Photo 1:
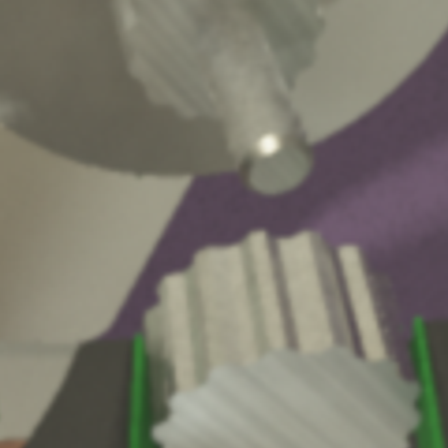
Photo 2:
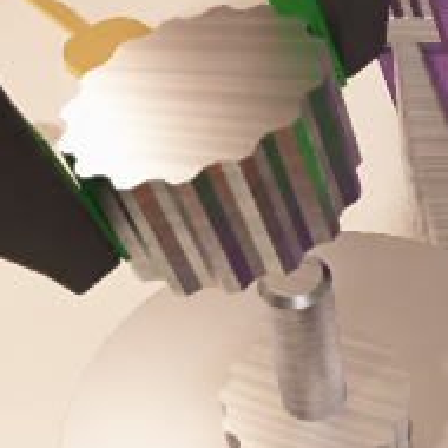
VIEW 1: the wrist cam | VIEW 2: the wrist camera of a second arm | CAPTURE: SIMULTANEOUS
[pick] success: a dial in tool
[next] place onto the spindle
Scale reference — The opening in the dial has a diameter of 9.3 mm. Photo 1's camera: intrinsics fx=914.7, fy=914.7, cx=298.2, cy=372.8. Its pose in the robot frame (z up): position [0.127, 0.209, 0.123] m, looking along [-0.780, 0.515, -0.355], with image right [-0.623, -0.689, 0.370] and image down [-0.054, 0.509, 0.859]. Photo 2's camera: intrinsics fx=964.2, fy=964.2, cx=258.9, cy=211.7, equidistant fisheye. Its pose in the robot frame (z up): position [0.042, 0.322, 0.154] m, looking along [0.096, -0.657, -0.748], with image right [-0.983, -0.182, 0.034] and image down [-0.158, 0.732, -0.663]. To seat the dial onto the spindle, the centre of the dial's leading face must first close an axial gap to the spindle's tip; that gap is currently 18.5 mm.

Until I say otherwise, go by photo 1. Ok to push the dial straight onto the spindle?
No. Tilt the dial's back end 6.2° right and 6.0° away from the camera, pivoting on its leading end. Shift the dial 7 mm right and 1 mm toward the camera. Then guide it straight on.
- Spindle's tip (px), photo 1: (279, 171)
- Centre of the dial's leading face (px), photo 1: (270, 323)
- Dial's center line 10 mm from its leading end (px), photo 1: (284, 399)
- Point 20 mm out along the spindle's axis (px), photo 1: (331, 305)
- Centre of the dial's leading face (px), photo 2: (236, 195)
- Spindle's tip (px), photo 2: (293, 274)
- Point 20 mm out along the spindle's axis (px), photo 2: (270, 143)
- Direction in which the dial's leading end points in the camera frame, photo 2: [0.29, 0.69, 0.66]
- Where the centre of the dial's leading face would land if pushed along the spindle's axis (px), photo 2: (261, 314)
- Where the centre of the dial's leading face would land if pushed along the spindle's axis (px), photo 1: (227, 198)
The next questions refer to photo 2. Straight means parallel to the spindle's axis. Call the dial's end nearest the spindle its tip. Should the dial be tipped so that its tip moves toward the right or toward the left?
Its tip should move toward the left.
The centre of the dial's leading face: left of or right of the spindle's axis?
Left
